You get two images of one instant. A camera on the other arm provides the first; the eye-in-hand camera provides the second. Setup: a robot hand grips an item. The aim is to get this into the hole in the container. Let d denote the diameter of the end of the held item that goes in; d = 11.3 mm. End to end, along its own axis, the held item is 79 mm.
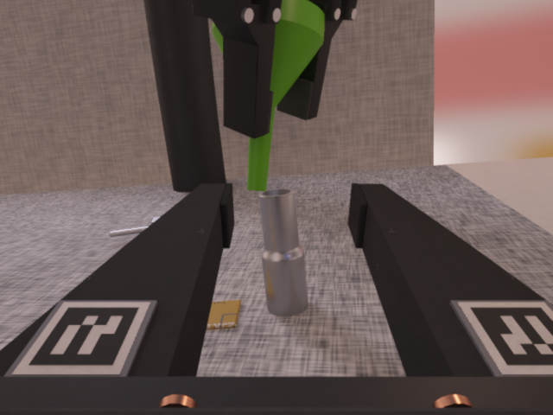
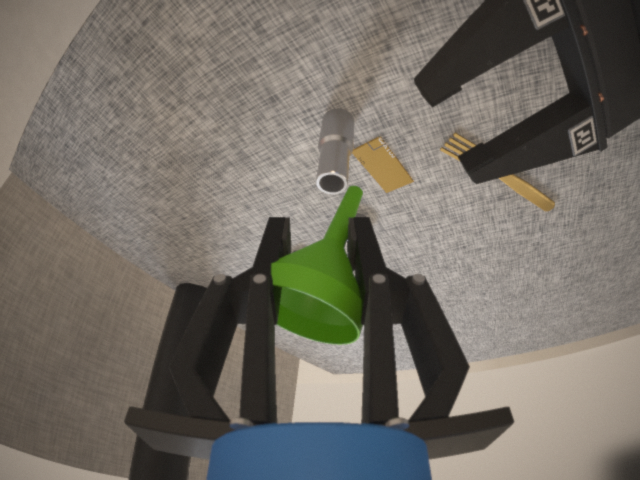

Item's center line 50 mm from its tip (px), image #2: (325, 263)
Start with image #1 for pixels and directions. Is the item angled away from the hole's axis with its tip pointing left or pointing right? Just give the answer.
Left
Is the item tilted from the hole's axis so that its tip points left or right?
Left
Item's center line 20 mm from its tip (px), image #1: (259, 147)
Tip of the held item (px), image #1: (256, 190)
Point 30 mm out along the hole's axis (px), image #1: (270, 131)
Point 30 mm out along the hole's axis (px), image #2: (327, 225)
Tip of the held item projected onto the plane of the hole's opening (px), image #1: (257, 198)
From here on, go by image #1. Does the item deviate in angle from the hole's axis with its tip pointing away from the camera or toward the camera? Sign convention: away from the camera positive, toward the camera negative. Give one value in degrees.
-10
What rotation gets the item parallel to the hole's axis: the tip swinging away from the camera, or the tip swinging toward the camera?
Away
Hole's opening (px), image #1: (276, 192)
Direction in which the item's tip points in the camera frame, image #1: [-0.08, 0.99, 0.08]
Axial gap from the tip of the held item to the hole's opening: 0.40 cm
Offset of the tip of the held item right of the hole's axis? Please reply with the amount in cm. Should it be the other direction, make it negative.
-0.95
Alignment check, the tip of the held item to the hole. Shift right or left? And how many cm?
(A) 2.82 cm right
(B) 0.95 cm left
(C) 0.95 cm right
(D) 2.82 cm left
C
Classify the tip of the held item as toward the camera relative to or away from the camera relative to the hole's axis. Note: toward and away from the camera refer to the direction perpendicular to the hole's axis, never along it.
Toward
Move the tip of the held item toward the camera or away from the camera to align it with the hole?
Away
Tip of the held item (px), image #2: (355, 191)
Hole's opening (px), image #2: (331, 183)
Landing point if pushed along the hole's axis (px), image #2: (355, 186)
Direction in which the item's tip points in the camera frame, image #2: [0.34, -0.76, 0.56]
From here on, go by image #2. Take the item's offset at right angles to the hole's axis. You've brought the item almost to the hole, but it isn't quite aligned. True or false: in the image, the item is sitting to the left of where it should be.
False
